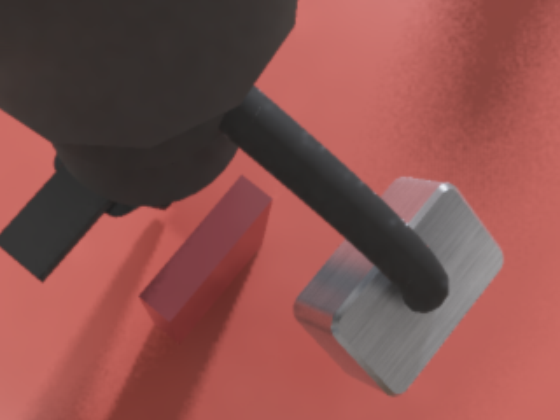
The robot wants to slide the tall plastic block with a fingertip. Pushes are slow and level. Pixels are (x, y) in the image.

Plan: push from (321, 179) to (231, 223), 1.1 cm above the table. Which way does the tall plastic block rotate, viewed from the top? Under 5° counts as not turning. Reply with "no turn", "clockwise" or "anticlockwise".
anticlockwise
